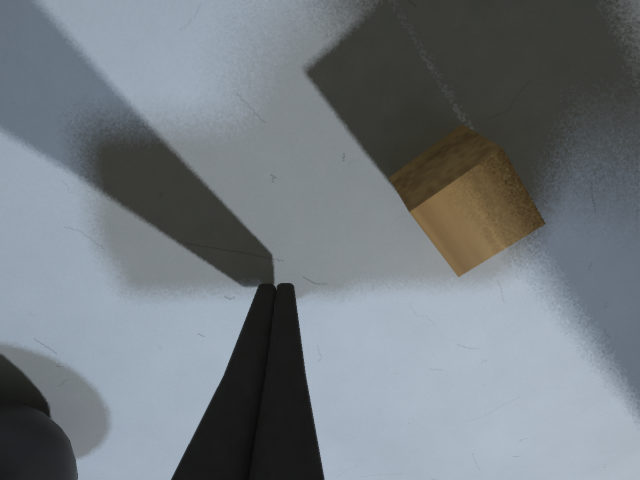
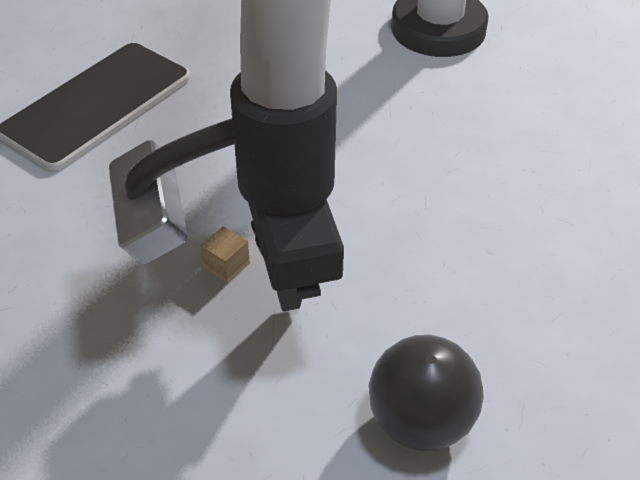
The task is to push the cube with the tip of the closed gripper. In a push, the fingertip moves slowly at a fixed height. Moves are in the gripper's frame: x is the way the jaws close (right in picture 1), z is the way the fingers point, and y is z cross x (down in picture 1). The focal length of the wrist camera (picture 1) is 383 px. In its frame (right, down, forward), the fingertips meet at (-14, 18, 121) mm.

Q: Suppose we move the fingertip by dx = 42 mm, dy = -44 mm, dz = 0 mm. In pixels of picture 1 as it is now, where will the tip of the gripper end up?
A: (425, 160)

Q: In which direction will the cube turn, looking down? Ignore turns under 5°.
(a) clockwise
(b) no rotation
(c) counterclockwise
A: a
